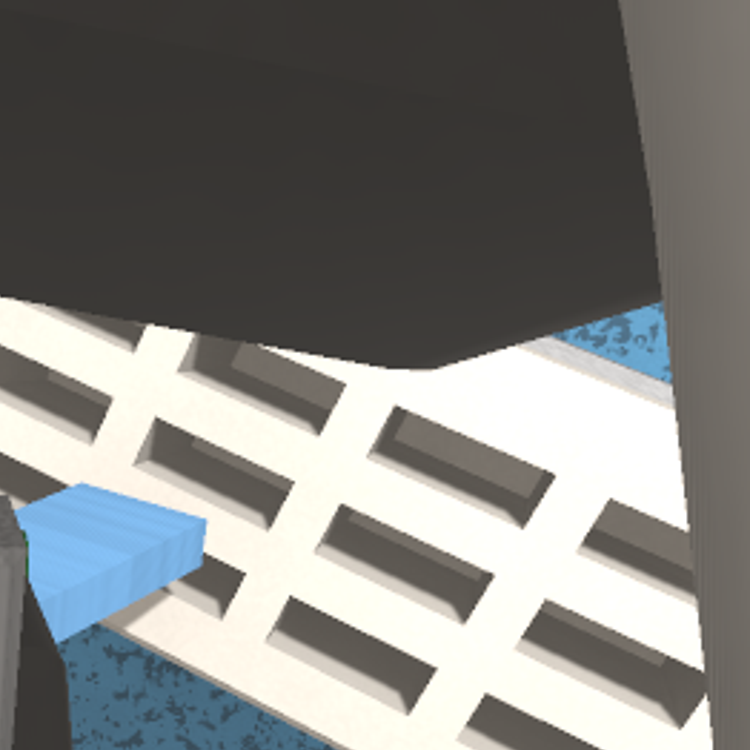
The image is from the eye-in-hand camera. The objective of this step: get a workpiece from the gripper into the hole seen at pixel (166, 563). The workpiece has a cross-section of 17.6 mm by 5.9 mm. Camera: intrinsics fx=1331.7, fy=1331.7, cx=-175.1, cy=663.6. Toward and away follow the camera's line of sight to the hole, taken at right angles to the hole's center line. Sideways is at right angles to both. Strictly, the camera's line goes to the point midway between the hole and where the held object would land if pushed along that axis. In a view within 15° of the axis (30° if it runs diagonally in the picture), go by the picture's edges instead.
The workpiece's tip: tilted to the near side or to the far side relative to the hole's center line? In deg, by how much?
Near side, 20°
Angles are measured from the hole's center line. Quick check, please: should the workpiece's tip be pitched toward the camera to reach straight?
No
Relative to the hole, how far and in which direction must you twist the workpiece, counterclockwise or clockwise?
Twist it 14° clockwise.
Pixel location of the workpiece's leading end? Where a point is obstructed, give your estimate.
(140, 522)
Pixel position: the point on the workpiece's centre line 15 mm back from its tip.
(67, 557)
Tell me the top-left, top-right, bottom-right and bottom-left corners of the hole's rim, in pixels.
(112, 507), (246, 573), (221, 620), (90, 553)
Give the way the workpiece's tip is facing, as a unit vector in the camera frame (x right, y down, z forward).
[0.71, -0.33, 0.63]
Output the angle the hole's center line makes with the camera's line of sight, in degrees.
16°
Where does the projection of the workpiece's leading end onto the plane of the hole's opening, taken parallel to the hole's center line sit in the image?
(150, 518)
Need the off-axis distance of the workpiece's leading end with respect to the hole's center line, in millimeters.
6.0 mm
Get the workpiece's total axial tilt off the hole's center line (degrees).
20°
